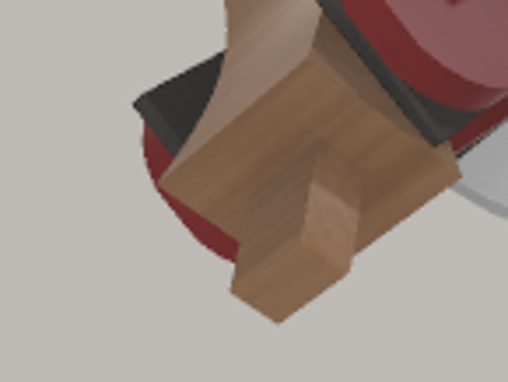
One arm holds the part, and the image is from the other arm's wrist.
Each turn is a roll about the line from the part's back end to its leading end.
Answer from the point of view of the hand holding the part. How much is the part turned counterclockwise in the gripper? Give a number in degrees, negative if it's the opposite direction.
2.2
